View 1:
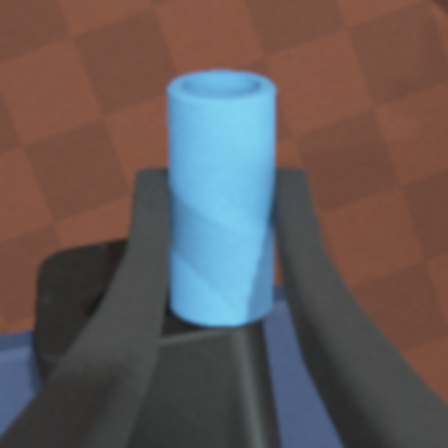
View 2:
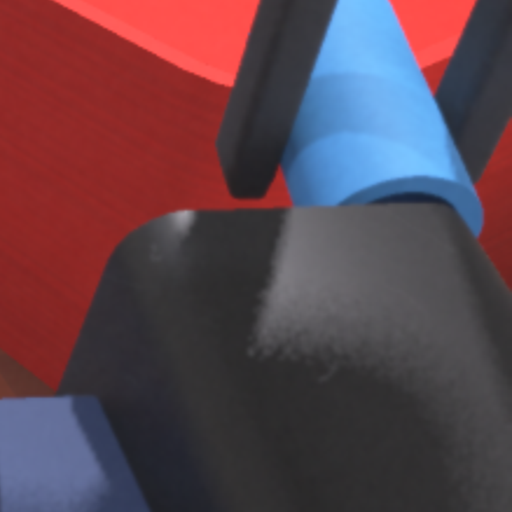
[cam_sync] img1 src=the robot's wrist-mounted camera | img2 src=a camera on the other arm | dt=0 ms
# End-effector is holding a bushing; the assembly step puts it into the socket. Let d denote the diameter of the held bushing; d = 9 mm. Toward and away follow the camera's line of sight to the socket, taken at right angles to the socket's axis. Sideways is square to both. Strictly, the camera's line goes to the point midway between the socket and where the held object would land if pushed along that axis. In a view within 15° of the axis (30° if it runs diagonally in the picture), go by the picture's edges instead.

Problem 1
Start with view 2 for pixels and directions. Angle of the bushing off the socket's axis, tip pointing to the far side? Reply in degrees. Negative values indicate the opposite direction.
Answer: -5.5
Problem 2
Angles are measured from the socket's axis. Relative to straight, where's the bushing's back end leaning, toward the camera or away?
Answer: It's leaning away from the camera.
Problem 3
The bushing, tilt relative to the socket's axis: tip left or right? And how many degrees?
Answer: Left, 6.3°
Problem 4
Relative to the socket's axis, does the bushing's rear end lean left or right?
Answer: Right
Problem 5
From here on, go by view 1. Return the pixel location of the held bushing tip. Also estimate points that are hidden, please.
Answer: (221, 301)
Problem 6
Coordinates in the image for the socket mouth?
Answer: (137, 296)
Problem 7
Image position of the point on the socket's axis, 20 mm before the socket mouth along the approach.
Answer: (99, 93)
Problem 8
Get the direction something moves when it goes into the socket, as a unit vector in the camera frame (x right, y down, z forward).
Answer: [0.15, 0.93, 0.33]
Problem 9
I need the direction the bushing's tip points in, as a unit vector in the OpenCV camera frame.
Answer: [0.01, 0.95, 0.31]
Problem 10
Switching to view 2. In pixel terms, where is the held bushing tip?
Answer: (394, 235)
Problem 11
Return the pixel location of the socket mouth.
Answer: (239, 314)
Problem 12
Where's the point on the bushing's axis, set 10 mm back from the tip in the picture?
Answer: (353, 127)
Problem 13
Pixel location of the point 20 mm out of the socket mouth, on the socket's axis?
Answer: (143, 108)
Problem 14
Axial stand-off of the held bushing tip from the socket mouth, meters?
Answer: 0.0008 m
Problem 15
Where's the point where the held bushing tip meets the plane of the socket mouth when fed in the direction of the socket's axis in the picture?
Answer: (399, 244)
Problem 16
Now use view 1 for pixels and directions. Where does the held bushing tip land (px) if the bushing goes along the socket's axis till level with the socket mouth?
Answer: (222, 309)
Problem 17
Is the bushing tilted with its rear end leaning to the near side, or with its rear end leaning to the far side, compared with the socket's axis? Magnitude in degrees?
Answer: Far side, 0.6°
